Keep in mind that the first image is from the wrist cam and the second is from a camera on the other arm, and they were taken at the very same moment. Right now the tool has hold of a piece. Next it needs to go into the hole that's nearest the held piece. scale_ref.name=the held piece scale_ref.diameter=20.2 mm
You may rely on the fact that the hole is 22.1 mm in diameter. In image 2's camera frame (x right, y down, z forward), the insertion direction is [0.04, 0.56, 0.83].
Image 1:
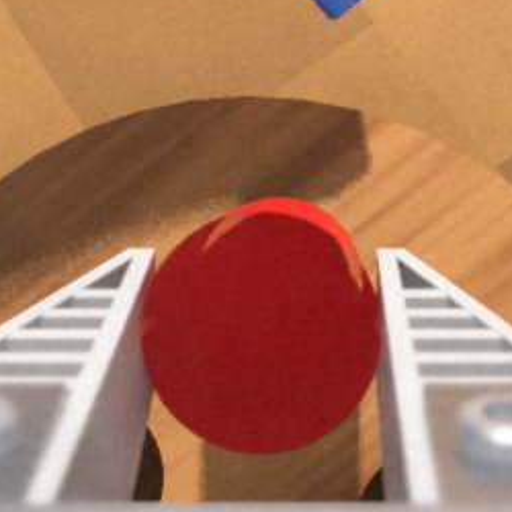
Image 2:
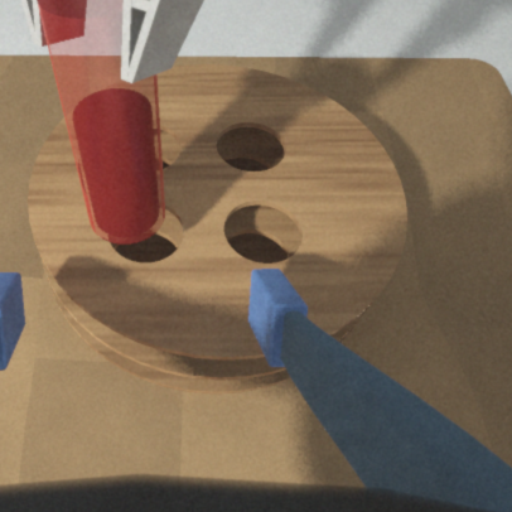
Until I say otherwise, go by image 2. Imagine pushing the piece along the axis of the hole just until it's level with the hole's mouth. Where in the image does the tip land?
(129, 242)
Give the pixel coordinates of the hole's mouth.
(145, 230)
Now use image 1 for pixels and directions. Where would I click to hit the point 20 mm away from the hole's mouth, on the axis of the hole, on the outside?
(262, 335)
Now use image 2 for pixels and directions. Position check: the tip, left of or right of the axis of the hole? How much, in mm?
Left, 4.9 mm
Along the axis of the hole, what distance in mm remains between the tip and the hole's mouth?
12.3 mm
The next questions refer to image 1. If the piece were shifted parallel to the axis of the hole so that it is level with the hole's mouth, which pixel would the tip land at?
(291, 274)
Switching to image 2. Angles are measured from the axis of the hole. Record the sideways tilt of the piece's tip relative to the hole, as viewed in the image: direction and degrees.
Right, 3.1°
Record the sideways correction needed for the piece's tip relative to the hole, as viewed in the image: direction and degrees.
Left, 3.1°
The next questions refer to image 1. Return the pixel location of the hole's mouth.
(282, 322)
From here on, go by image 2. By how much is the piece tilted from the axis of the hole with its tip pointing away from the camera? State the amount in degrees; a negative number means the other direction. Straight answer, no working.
-4.5
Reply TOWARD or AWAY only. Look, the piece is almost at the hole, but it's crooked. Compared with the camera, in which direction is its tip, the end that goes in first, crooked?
TOWARD
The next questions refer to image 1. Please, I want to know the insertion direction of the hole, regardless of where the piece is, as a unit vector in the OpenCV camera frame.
[0.09, 0.07, 0.99]
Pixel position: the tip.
(279, 279)
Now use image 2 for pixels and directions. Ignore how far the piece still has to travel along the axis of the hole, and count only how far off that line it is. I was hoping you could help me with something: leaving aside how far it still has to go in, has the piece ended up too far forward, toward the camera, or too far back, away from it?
forward
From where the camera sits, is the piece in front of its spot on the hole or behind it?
in front
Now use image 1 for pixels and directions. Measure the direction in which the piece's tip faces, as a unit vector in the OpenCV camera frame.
[0.00, 0.05, 1.00]
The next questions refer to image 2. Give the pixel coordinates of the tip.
(127, 216)
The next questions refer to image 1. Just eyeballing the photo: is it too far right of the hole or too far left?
It's too far right.
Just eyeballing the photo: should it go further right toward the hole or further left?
It should go further left.
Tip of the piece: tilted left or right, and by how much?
Left by 5.3°
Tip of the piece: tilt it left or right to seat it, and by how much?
Right by 5.3°
